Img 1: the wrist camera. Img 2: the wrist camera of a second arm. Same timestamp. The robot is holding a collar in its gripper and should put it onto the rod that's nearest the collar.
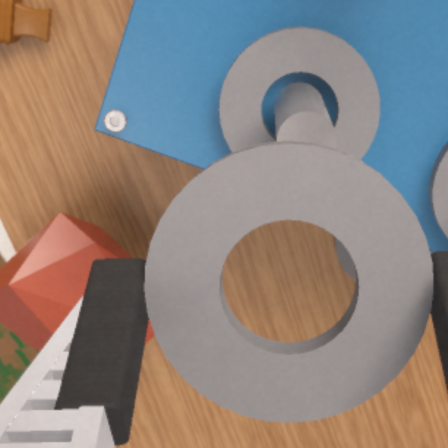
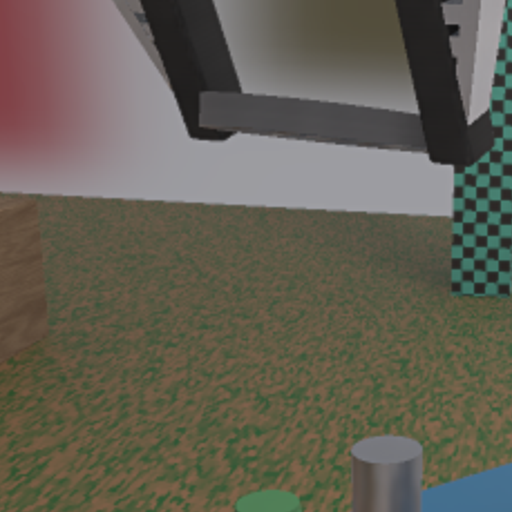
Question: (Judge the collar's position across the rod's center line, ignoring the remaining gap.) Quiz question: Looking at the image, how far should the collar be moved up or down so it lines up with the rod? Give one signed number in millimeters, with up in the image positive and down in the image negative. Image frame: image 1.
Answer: +9 mm

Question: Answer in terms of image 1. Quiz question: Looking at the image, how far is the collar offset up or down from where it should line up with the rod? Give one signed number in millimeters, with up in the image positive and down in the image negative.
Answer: -9 mm

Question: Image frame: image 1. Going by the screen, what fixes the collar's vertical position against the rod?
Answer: Bring it higher

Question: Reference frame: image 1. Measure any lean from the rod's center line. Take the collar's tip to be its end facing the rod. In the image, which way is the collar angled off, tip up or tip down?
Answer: Tip down

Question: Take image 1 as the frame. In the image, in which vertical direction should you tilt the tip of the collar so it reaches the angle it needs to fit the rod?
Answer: Up

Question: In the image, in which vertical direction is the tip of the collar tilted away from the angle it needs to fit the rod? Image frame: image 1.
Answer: Down

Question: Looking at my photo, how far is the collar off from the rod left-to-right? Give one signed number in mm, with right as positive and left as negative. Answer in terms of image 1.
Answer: -6 mm

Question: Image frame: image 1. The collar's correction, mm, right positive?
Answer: 6 mm

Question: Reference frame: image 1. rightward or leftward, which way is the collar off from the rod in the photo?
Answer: leftward
